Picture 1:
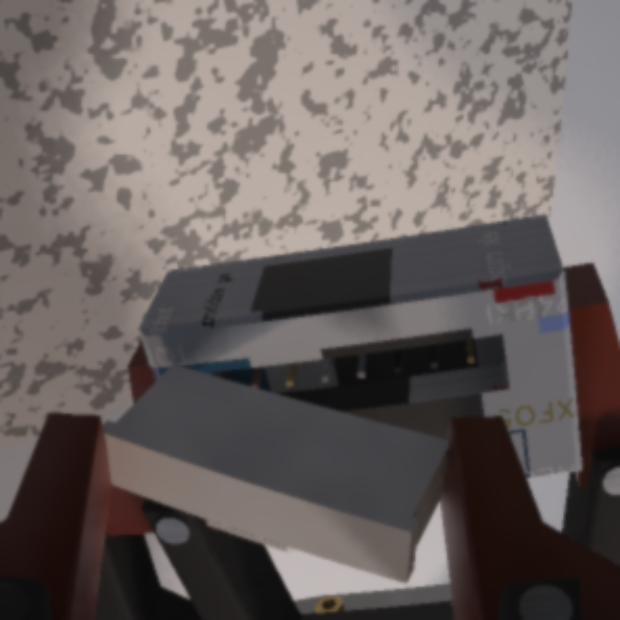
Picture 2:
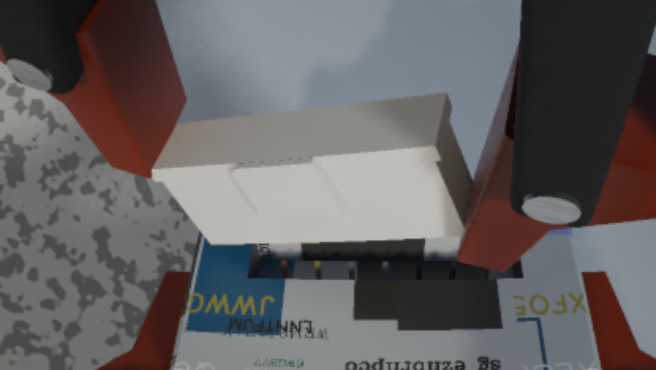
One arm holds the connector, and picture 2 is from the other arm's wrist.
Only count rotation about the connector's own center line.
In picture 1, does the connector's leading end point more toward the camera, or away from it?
Away

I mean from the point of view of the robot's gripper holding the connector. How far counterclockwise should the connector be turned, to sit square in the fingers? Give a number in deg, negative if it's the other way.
-2

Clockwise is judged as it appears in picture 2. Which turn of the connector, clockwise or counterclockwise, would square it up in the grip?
Clockwise

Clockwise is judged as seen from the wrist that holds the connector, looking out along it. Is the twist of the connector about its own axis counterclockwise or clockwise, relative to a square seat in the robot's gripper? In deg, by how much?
Counterclockwise, 2 deg

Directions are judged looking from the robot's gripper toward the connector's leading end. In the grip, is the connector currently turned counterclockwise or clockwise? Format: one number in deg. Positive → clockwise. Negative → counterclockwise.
-2
